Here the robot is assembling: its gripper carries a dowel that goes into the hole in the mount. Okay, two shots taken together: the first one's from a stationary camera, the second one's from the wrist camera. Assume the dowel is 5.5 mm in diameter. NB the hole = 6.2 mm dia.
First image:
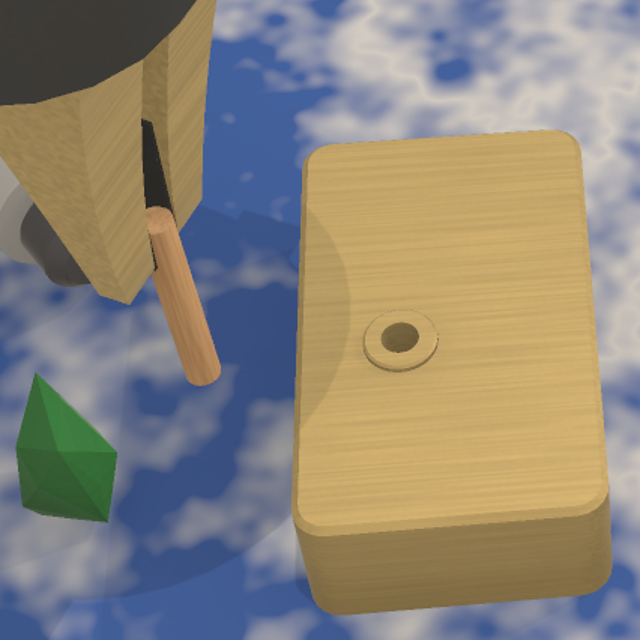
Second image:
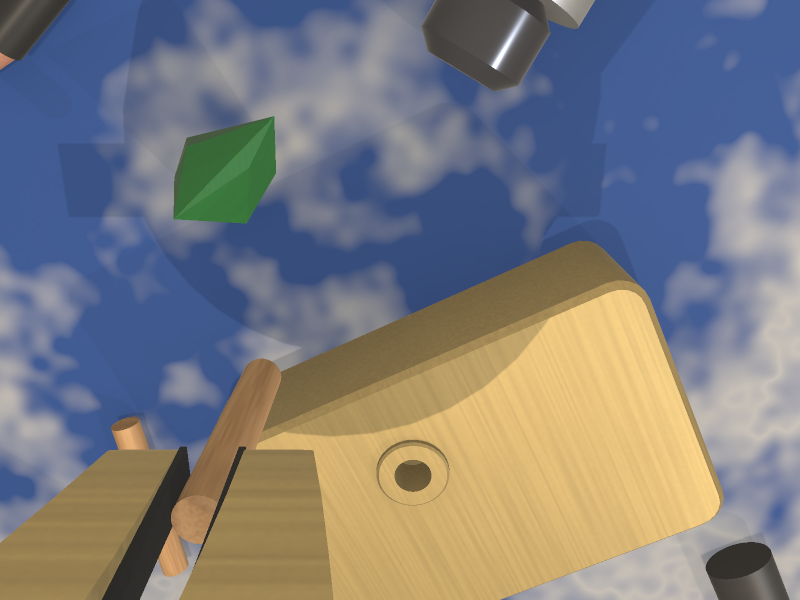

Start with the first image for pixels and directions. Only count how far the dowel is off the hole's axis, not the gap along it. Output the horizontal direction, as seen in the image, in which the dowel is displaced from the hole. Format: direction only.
left
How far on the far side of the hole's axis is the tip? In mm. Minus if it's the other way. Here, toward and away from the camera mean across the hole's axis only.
-4
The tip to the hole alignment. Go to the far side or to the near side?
Far side
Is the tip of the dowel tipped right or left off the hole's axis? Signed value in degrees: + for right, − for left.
2
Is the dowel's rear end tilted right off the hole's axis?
No
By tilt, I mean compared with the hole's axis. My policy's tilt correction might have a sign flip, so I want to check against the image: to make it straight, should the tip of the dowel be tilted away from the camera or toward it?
The tip should be tilted away from the camera.
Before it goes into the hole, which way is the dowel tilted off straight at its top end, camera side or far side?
Far side
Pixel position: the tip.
[203, 371]
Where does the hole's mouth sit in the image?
[399, 337]
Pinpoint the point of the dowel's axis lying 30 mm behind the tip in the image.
[162, 246]
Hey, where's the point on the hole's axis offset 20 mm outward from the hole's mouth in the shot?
[387, 260]
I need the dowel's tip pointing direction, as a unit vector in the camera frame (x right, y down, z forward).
[0.02, 0.67, 0.74]
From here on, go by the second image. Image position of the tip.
[262, 376]
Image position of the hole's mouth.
[413, 475]
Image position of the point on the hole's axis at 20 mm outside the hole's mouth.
[415, 556]
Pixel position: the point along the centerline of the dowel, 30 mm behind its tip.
[212, 488]
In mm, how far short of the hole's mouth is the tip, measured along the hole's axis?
9 mm
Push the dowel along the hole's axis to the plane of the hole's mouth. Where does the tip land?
[272, 352]
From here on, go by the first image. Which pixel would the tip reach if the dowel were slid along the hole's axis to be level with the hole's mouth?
[212, 403]
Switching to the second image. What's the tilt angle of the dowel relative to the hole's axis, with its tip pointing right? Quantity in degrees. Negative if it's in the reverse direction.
0
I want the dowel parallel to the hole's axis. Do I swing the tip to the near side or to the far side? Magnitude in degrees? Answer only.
Near side, 2°
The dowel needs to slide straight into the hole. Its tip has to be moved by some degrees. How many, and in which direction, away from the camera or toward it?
2 degrees, toward the camera.
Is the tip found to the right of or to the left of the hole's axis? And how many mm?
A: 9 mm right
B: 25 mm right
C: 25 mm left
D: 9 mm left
C
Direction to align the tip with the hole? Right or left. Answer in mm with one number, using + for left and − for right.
-25
